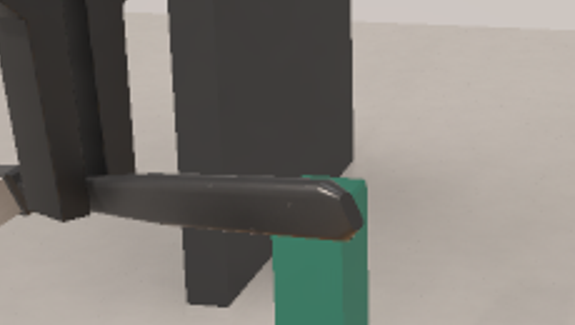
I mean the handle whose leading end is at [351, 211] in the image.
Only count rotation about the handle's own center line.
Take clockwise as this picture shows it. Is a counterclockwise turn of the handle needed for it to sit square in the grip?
No
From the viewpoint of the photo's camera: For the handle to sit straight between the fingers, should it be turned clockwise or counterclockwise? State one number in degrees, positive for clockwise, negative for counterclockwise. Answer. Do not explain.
19
